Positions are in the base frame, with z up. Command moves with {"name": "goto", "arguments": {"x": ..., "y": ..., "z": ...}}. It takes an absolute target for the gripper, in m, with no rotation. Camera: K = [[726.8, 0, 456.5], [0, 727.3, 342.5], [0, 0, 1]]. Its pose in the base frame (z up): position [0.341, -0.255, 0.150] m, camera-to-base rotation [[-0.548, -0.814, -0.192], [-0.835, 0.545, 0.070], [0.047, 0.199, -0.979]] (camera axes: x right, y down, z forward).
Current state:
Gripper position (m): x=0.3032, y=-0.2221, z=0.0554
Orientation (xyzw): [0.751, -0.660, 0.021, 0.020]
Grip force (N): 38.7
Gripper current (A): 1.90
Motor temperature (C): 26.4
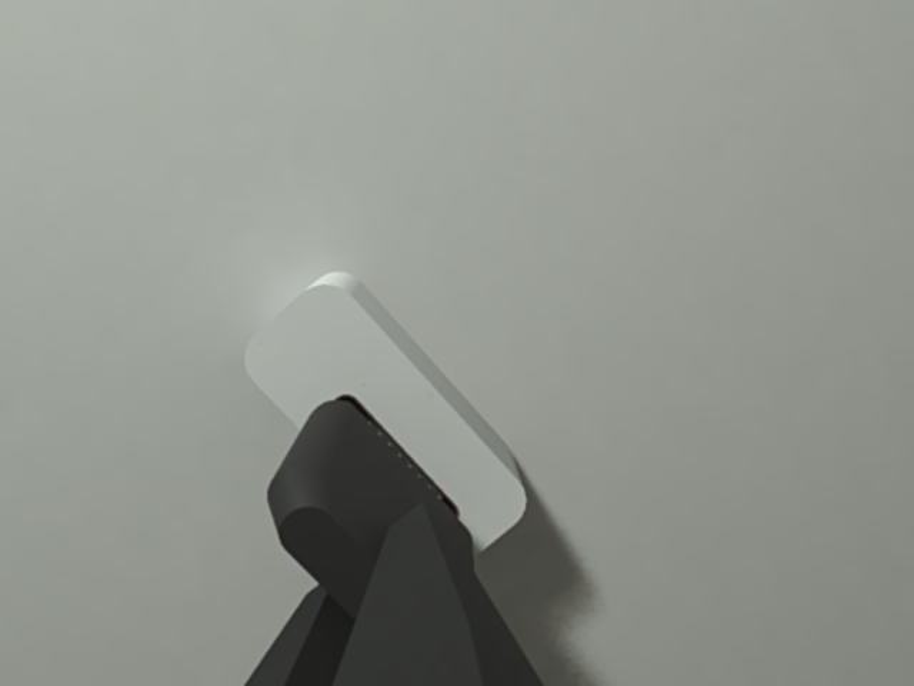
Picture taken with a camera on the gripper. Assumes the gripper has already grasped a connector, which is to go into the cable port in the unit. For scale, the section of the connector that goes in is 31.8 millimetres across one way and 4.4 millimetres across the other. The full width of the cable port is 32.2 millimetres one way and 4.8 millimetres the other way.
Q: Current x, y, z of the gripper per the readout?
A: x=0.3032, y=-0.2221, z=0.0554

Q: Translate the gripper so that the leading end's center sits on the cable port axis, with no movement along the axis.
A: {"name": "goto", "arguments": {"x": 0.3032, "y": -0.2222, "z": 0.0554}}
